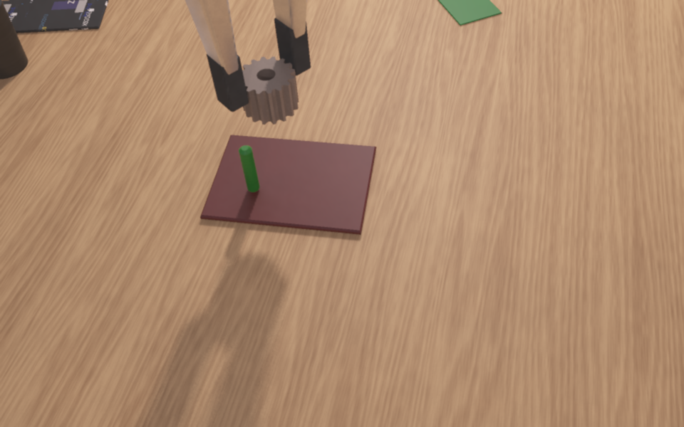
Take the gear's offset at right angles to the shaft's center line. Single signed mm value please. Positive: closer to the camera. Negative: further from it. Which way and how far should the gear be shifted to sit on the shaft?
7
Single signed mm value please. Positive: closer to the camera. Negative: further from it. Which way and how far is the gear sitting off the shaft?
-7
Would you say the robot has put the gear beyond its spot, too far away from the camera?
Yes
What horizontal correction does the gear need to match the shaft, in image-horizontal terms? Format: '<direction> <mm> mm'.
left 15 mm
